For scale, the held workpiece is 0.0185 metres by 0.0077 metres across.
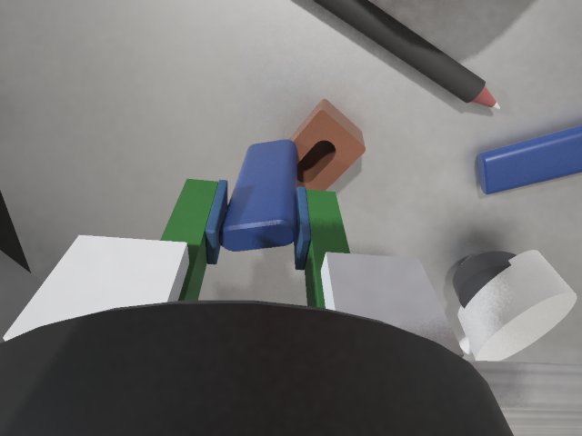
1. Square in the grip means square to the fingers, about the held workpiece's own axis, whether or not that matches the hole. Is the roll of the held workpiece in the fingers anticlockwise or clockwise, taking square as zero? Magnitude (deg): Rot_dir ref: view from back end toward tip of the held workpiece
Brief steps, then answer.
Across its tip, its midline runs from (249, 154) to (294, 147)
Square in the fingers, that would run from (248, 148) to (294, 153)
So it's rolled about 16° anticlockwise
=> anticlockwise, 16°
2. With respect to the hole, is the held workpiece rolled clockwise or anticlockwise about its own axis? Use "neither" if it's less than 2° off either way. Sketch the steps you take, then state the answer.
Across its tip, its midline runs from (249, 154) to (294, 147)
Matched to the hole, that would run from (258, 167) to (285, 133)
So it's rolled about 42° clockwise
=> clockwise
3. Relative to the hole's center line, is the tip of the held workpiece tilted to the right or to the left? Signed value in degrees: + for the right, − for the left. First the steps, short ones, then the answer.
Tip at (271, 150)
50 mm back along its center line: (257, 234)
If it were straight, that would be at (231, 225)
The difference has a component of 26.8 px to the right
At about 4.35 px/mm, that's 26.8 / 4.35 = 6.2 mm
Its back end leans asin(6.2 / 50) = 7° that way, so its tip points to the left
=> -7
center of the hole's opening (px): (314, 162)
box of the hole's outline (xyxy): [293, 140, 335, 182]
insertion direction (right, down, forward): [0.13, -0.52, 0.84]
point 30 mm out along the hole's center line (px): (307, 201)
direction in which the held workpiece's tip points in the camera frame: [0.02, -0.57, 0.82]
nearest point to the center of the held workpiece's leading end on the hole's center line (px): (314, 163)
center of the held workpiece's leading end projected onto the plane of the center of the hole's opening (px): (272, 149)
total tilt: 7°
